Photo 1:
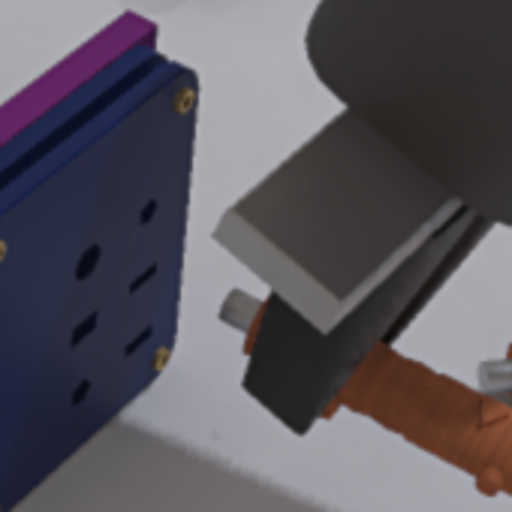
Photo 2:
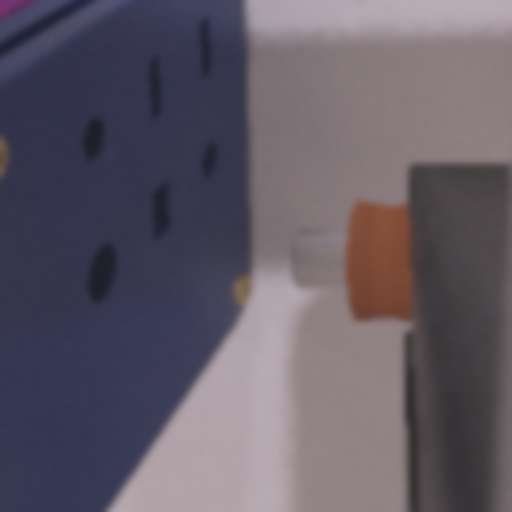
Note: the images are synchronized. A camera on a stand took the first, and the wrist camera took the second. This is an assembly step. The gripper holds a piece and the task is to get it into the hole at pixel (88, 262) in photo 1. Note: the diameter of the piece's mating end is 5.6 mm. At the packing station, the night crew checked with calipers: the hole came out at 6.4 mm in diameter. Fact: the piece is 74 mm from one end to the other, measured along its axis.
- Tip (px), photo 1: [227, 303]
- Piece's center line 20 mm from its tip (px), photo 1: [342, 363]
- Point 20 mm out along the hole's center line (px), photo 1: [192, 321]
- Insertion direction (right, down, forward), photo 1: [-0.78, -0.45, 0.43]
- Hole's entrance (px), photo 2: [102, 272]
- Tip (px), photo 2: [298, 258]
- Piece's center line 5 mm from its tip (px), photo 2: [348, 260]
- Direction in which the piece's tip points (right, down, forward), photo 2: [-0.95, 0.04, 0.30]
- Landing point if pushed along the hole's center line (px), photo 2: [97, 222]
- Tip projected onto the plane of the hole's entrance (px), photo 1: [112, 239]
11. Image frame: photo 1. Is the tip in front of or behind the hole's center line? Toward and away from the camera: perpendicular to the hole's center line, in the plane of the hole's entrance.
Behind
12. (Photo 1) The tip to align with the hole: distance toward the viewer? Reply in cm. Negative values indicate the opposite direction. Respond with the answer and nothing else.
0.4
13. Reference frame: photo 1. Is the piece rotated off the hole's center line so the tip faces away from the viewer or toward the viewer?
Toward
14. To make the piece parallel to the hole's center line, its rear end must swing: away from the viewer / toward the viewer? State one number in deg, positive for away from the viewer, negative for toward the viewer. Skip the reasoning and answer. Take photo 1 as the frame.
-8
